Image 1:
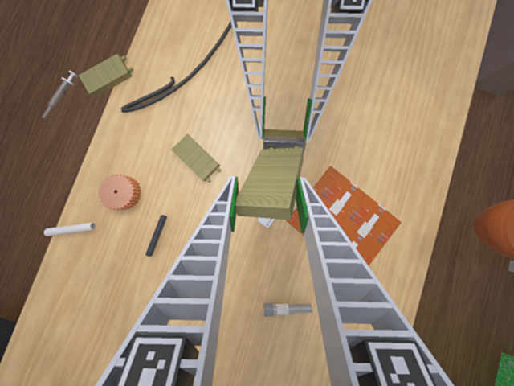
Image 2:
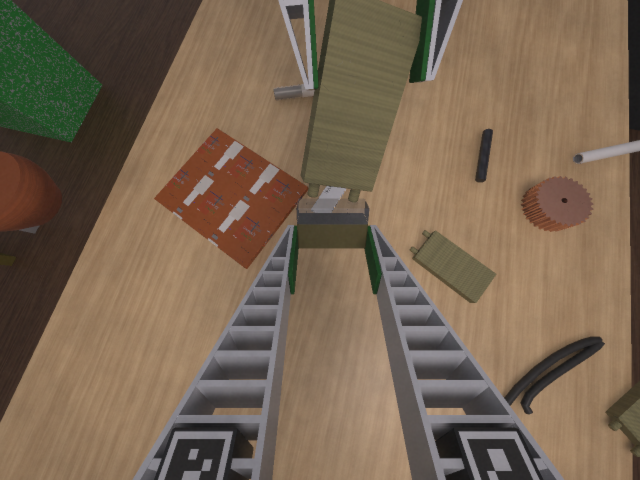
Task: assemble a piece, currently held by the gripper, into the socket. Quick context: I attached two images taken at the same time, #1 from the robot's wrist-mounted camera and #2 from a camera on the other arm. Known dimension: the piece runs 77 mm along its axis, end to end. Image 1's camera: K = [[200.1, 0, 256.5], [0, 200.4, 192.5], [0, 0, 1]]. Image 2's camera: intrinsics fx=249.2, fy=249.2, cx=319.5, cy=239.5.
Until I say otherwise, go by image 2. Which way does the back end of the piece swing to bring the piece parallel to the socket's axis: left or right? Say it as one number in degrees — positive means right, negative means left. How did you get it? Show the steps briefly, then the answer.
Tip at (332, 198)
50 mm back along its center line: (358, 89)
If it were straight, that would be at (335, 86)
The difference has a component of 23.3 px right
At about 2.35 px/mm, that's 23.3 / 2.35 = 9.9 mm
Its back end leans asin(9.9 / 50) = 11° that way, so its tip points left
Final answer: -11

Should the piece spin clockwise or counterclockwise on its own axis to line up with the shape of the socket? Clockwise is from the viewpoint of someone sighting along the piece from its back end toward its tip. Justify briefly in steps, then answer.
Across its tip, its midline runs from (307, 195) to (356, 201)
Matched to the socket, that would run from (307, 193) to (358, 203)
So it's rolled about 13° counterclockwise
Final answer: clockwise

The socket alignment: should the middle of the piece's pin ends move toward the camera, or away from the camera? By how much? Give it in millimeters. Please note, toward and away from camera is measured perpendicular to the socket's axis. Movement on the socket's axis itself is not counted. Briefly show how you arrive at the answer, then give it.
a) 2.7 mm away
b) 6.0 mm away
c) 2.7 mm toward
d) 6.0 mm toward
Image 2: tip at (332, 198), socket at (332, 203)
Image 1: tip at (283, 149), socket at (283, 149)
Let g be the gap along the axis, d the offset away from image 2's camera, and s the offset to the right in image 2
s ≈ 0.2 mm
In image 2 it looks 2.4 mm out along the axis: 0.94 g + 0.35 d = 2.4
In image 1 it looks -0.5 mm out along the axis: 0.51 g + 0.85 d - 0.16 s = -0.5
Solving: g = 3.6 mm, d = -2.7 mm
Final answer: a

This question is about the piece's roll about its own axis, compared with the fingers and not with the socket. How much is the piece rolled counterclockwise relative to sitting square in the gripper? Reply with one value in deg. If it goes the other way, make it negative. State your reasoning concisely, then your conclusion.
Across its tip, its midline runs from (307, 195) to (356, 201)
Square in the fingers, that would run from (307, 193) to (358, 203)
So it's rolled about 13° counterclockwise
Final answer: 13

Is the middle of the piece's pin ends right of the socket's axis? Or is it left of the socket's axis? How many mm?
right, 0.2 mm
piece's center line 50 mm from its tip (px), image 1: (271, 184)
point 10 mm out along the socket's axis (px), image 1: (283, 155)
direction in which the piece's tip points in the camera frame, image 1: [0.27, -0.66, 0.70]
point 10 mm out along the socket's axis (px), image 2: (332, 185)
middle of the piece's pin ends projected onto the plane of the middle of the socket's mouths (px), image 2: (332, 205)
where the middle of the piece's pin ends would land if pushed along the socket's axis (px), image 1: (283, 147)

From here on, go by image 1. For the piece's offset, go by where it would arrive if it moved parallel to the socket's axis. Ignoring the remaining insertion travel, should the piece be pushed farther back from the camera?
Yes.

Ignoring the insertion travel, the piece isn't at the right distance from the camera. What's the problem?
It's too close to the camera.
